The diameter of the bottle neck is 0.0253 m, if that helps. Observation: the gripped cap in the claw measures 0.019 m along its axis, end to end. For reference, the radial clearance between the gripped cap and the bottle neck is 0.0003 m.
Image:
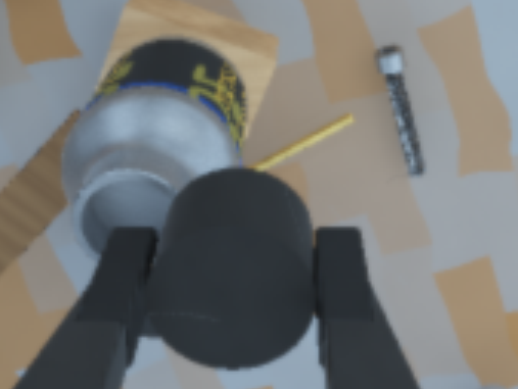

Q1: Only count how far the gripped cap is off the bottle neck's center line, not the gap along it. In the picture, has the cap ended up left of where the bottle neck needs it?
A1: No
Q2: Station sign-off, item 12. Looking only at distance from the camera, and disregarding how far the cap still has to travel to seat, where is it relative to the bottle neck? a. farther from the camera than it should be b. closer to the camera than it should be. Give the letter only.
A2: b
